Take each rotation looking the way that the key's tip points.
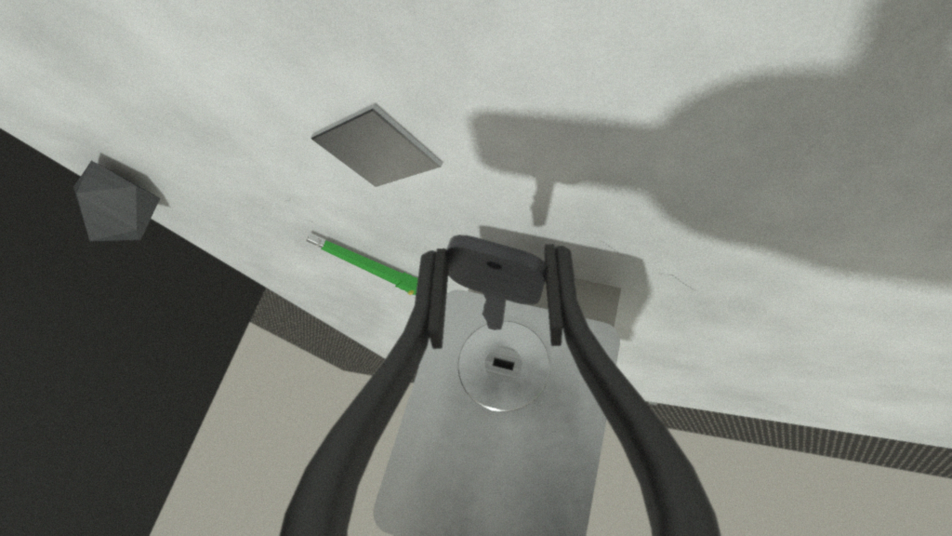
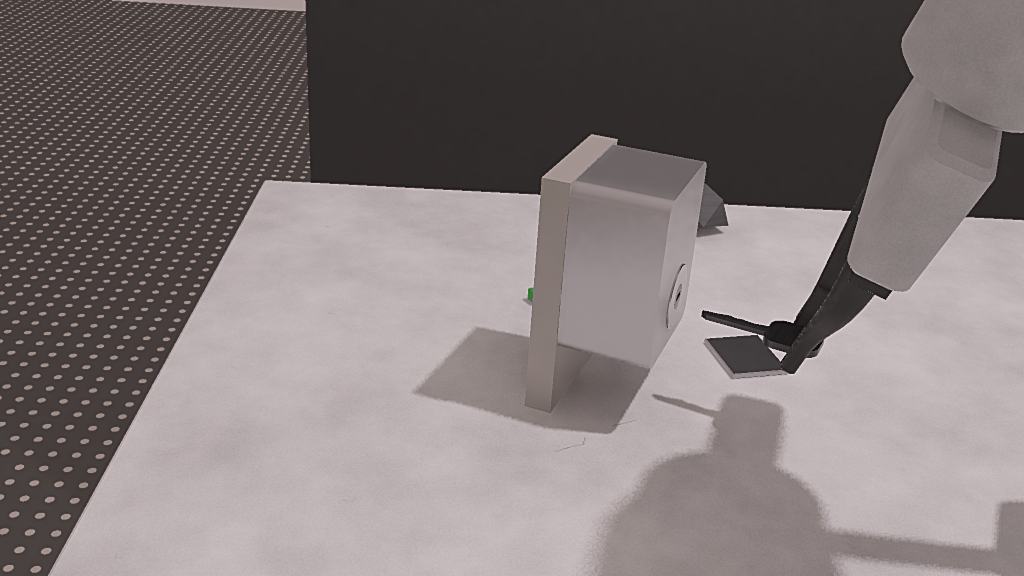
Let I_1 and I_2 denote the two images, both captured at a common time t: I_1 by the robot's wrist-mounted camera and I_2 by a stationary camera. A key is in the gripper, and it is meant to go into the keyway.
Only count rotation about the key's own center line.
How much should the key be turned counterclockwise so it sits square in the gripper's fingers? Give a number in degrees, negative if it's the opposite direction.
+18
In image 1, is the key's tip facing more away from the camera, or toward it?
away
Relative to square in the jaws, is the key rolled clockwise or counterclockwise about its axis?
clockwise
